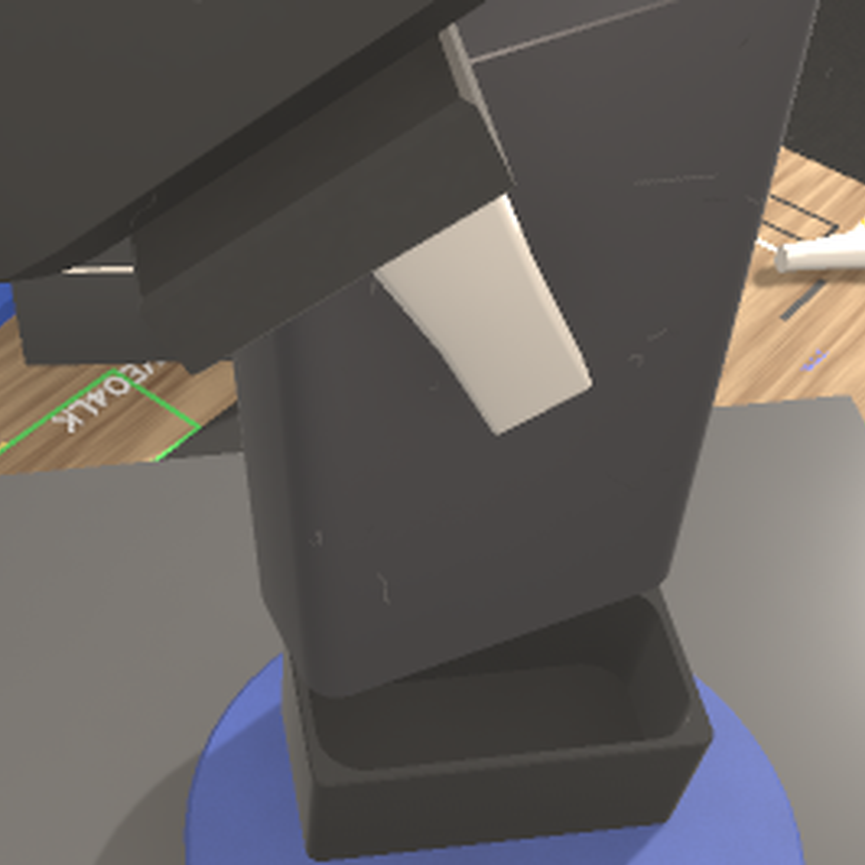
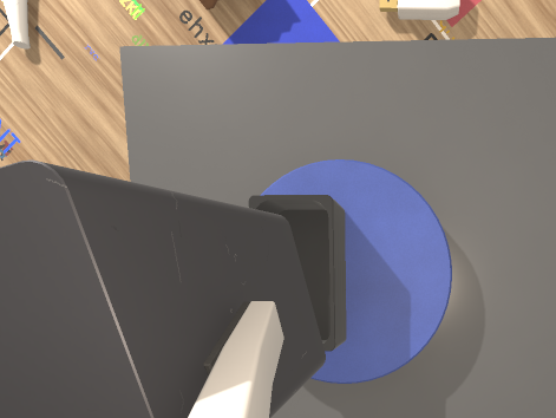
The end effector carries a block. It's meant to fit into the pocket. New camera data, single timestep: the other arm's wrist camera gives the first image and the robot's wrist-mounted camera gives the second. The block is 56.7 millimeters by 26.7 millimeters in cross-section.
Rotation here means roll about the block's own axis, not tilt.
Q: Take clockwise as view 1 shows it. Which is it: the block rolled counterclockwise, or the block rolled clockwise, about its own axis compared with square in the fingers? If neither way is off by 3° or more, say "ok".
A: Counterclockwise
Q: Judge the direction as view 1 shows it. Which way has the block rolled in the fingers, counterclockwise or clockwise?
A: Counterclockwise
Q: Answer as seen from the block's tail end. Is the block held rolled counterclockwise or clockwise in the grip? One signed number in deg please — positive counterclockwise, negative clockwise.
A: 13
